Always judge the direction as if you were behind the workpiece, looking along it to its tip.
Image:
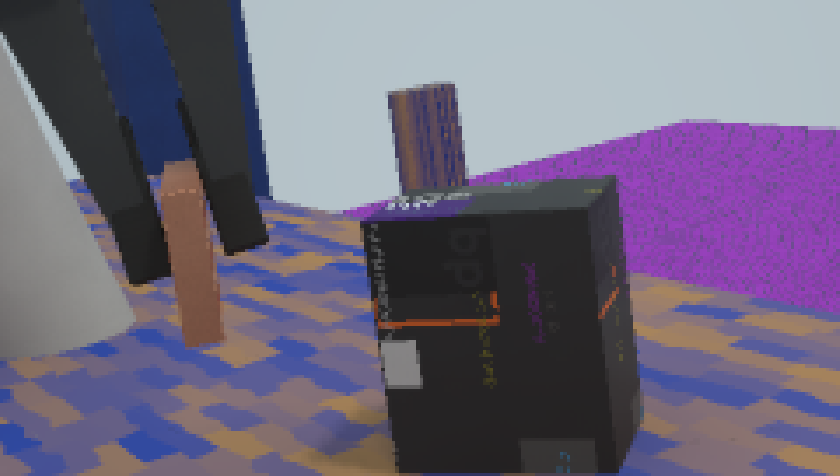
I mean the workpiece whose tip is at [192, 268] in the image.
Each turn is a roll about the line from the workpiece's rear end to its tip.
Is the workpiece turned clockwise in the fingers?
no
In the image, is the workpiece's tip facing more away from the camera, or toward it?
toward
